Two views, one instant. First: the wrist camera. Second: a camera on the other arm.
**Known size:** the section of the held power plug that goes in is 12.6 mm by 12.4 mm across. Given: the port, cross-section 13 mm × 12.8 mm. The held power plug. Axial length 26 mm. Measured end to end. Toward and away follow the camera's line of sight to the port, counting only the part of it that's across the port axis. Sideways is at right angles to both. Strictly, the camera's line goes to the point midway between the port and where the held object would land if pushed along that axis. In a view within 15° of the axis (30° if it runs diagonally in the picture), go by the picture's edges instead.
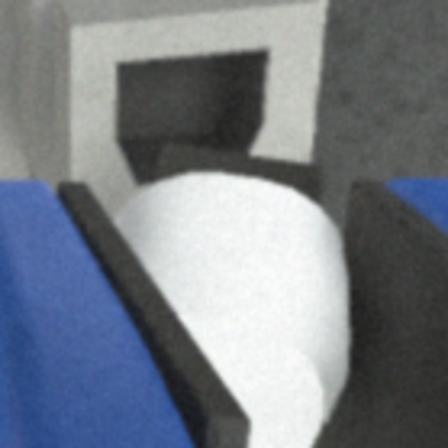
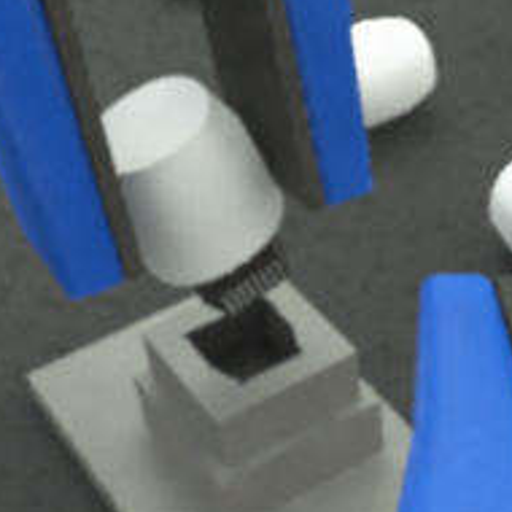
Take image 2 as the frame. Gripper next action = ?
Swing the held power plug's tail end 18° right and 3° farther from the camera, pivoting on its tip. Roll it 6° counterclockwise, as seen from its tail end. Move the held power plug 0.7 mm left and 1.4 mm farther from the camera. Then guide it straight in.
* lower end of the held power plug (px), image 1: [227, 217]
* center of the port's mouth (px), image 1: [189, 120]
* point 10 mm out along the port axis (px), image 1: [217, 178]
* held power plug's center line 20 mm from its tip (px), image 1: [213, 350]
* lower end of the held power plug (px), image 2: [241, 271]
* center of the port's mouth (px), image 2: [247, 341]
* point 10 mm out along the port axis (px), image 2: [238, 286]
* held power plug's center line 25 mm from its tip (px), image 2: [152, 132]
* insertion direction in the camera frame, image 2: [0.06, 0.72, 0.69]
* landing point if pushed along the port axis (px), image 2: [253, 347]
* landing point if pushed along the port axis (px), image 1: [189, 134]
